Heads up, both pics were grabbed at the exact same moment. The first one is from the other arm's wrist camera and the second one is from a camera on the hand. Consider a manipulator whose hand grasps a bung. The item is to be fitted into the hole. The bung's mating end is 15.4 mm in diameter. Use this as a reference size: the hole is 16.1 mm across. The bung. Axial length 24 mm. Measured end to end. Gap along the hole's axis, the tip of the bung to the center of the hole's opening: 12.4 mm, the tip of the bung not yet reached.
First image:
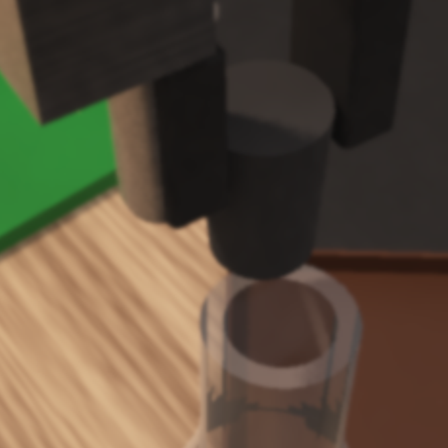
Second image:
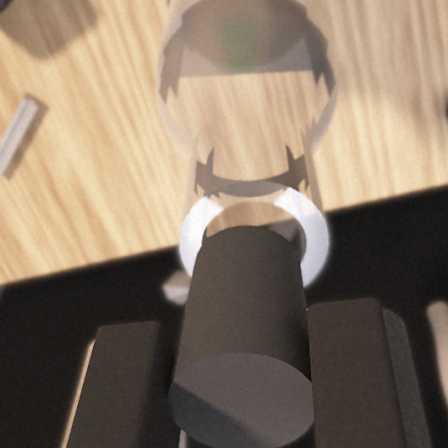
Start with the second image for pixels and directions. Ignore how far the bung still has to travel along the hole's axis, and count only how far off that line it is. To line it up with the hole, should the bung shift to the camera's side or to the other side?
the other side

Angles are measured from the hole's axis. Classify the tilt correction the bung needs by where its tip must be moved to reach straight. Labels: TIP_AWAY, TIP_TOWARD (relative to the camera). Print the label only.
TIP_AWAY

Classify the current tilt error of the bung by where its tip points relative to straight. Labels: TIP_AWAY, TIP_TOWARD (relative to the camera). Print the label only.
TIP_TOWARD
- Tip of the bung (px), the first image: (261, 238)
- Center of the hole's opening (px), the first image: (280, 321)
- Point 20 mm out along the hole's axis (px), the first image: (288, 222)
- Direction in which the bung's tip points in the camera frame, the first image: [0.03, 0.61, 0.79]
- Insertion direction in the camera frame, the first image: [0.00, 0.65, 0.76]
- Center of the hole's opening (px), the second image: (253, 246)
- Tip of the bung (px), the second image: (247, 268)
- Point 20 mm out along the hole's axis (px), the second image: (257, 334)
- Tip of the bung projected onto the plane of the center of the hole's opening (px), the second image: (245, 218)
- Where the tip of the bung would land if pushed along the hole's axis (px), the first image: (258, 298)
